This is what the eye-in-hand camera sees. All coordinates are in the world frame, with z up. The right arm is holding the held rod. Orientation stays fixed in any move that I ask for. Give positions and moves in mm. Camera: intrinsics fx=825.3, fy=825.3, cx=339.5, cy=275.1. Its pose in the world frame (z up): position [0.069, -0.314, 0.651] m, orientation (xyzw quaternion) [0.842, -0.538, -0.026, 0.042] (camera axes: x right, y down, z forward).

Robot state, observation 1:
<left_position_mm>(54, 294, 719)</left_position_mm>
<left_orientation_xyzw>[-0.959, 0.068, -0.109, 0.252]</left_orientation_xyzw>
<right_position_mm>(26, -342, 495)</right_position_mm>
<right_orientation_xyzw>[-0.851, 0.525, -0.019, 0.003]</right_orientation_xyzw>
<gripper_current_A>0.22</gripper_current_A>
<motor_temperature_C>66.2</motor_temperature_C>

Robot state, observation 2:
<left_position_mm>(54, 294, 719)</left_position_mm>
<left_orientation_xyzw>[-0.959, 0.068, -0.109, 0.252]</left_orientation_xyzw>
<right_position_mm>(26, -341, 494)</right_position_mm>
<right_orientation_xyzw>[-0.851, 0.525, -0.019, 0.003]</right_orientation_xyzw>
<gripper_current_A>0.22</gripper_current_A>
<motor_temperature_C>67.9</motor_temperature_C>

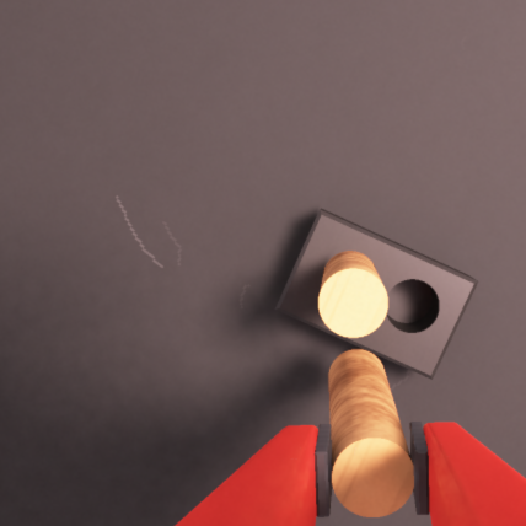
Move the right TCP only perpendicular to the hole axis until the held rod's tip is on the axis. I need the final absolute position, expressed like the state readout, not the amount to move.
(48, -348, 494)
